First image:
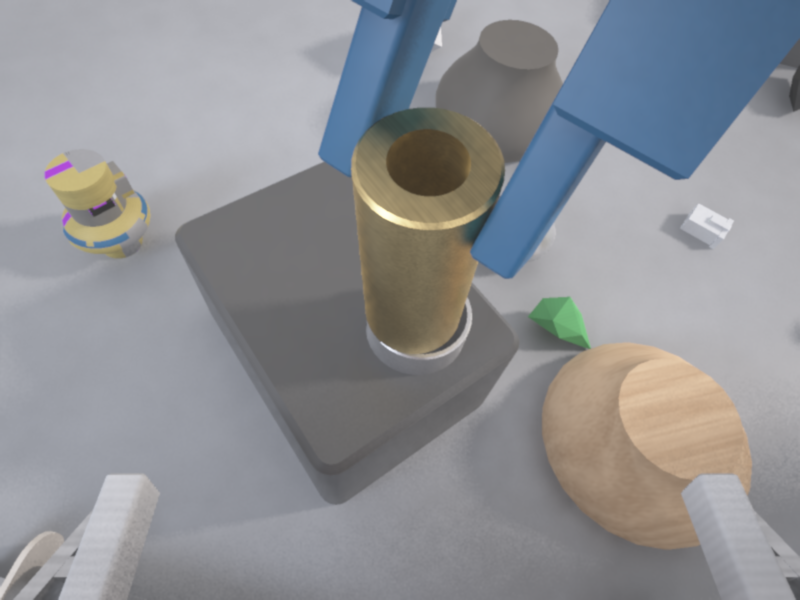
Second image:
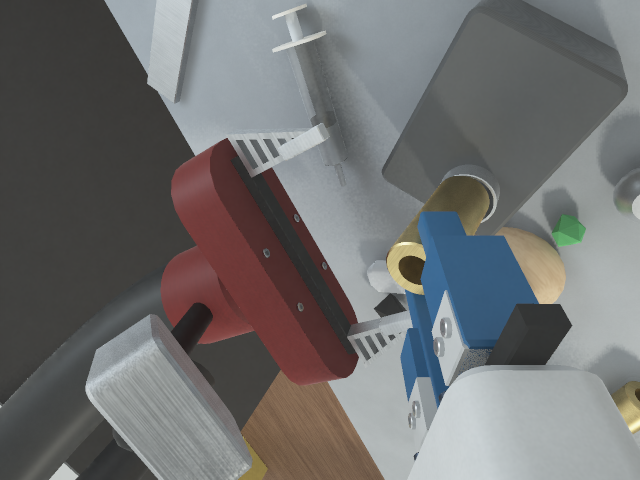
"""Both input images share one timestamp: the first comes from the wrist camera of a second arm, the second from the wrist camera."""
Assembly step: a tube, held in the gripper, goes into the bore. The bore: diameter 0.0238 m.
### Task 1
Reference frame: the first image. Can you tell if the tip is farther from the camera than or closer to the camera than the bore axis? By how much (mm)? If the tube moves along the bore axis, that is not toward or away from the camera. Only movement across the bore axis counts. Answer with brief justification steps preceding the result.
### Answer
The first image: tip at [413, 308], bore at [419, 310]
The second image: tip at [461, 199], bore at [465, 201]
Let g be the gap along the axis, d the offset away from the first image's camera, and s the offset to the right in the first image
s ≈ -1.7 mm
In the first image it looks 0.0 mm out along the axis: 0.5 g + 0.87 d + 0.01 s = 0.0
In the second image it looks -0.3 mm out along the axis: 0.53 g - 0.4 d + 0.75 s = -0.3
Solving: g = 1.3 mm, d = -0.7 mm
Answer: closer, 0.7 mm
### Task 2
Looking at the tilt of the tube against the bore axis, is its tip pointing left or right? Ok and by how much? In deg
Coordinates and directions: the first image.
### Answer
right, 2°
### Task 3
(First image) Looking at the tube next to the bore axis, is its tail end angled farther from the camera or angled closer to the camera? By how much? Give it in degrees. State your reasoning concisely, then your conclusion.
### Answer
Tip at [413, 308]
50 mm back along its center line: [426, 179]
If it were straight, that would be at [444, 158]
The difference has a component of 22.7 px closer to the camera
At about 4.57 px/mm, that's 22.7 / 4.57 = 5.0 mm
Its tail end leans asin(5.0 / 50) = 6° that way, so its tip points farther from the camera
Answer: closer, 6°
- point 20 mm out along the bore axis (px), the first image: [430, 265]
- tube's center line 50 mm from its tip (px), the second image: [419, 263]
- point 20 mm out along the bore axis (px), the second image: [455, 225]
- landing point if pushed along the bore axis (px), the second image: [462, 198]
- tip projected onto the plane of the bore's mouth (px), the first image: [412, 311]
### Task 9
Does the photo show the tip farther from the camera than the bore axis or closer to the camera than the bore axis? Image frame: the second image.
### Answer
closer
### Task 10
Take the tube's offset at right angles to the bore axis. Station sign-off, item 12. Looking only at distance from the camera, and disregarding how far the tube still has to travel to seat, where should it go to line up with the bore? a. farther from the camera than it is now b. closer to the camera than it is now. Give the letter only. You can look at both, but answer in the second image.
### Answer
a
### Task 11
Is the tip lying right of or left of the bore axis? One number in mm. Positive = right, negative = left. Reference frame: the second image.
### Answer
-1.5
